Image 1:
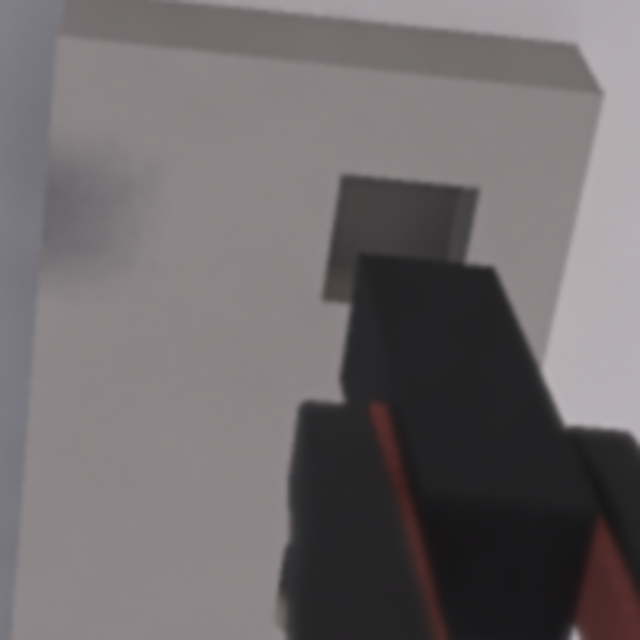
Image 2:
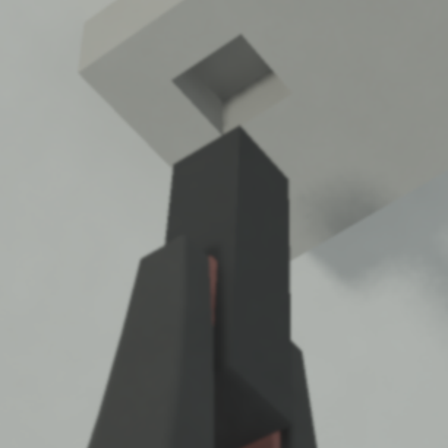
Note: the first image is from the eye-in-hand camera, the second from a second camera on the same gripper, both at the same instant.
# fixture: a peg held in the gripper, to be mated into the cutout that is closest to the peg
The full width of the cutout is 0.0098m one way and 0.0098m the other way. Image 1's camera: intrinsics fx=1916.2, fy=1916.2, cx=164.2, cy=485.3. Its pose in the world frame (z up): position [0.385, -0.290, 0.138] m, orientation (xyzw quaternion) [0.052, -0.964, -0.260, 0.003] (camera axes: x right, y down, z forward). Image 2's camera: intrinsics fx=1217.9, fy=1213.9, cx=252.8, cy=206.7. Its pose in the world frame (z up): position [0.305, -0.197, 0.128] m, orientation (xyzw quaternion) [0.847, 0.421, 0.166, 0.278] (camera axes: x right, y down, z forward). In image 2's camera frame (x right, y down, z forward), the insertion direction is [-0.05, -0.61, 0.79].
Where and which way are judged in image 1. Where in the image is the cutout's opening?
x=399, y=245
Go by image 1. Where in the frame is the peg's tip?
x=415, y=322
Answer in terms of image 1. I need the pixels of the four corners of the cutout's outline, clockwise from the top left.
x=341, y=173, x=480, y=188, x=455, y=315, x=320, y=301
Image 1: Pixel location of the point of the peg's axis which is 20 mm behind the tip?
x=458, y=459
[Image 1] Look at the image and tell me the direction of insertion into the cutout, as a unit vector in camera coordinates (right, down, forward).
[0.02, -0.50, 0.86]
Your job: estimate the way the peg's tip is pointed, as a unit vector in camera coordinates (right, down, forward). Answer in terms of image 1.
[0.00, -0.45, 0.89]
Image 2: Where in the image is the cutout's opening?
x=232, y=86
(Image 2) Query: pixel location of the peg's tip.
x=231, y=171
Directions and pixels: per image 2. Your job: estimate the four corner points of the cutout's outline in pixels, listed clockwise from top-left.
x=170, y=80, x=241, y=33, x=292, y=93, x=223, y=137
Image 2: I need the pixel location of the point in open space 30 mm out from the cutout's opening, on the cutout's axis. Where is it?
x=242, y=257
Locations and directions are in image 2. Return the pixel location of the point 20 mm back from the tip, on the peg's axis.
x=225, y=305
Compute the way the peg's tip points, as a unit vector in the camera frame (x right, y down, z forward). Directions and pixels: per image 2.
[0.01, -0.63, 0.77]
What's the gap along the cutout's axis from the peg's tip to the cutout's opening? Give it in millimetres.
15 mm
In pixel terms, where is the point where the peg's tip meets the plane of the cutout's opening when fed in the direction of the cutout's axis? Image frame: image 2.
x=227, y=94
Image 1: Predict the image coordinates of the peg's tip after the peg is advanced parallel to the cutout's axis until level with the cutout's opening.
x=395, y=231
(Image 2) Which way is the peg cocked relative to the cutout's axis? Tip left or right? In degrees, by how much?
3 degrees right
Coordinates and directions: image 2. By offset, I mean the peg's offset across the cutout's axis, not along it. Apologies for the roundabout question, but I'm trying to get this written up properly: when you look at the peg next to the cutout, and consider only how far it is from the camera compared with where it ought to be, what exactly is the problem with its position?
It's too far from the camera
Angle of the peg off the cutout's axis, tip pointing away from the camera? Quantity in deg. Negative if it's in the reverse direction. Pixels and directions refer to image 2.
-1
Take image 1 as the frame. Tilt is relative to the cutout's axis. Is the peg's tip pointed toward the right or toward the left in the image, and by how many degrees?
Toward the left, 2°
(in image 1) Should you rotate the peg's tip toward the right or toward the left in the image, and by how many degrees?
Toward the right, 2°
